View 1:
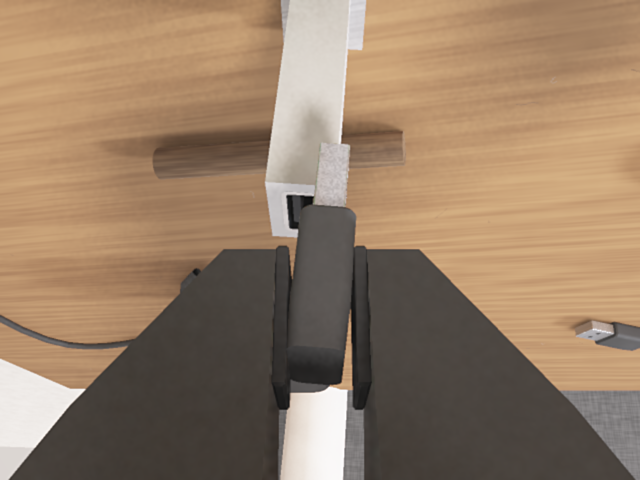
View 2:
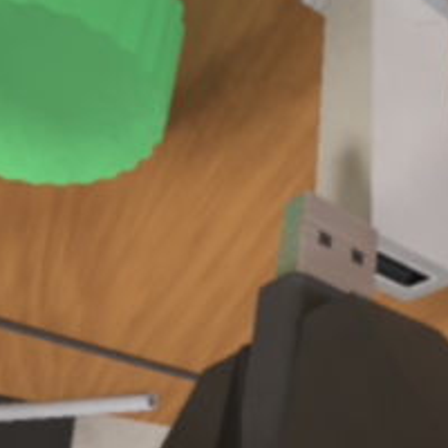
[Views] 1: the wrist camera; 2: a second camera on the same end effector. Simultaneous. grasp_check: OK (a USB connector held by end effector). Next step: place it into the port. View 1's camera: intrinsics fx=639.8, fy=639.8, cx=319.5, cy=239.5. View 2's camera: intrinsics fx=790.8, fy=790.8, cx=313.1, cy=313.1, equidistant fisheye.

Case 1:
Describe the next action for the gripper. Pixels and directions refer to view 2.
Swing the USB connector's back end 3° right, pivoting on its leading end. Move the USB connector 8 mm right and 15 mm farther from the camera. Then guide it straight in.
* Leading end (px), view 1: [334, 166]
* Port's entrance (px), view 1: [301, 213]
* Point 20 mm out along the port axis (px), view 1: [290, 318]
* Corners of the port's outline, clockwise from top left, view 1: [285, 193], [315, 195], [316, 230], [289, 228]
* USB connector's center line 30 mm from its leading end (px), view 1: [317, 349]
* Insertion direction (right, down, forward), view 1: [0.08, -0.89, 0.46]
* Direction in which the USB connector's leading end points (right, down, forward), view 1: [0.09, -0.86, 0.50]
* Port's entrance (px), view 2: [390, 268]
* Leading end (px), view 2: [332, 215]
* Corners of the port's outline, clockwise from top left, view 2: [345, 259], [371, 247], [433, 278], [407, 288]
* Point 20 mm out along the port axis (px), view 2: [388, 404]
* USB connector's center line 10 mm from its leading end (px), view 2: [325, 285]
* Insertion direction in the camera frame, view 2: [0.05, -0.91, 0.41]
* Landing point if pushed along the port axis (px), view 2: [332, 212]
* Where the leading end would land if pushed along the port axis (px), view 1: [334, 164]
